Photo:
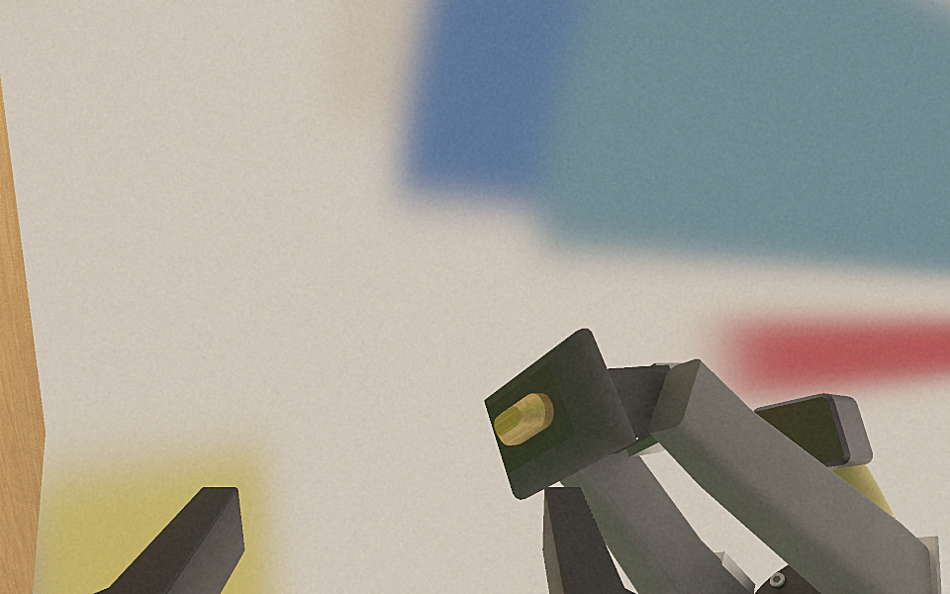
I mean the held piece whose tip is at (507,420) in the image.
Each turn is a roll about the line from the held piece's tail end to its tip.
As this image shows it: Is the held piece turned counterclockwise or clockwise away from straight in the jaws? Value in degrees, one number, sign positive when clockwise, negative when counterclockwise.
-10.5
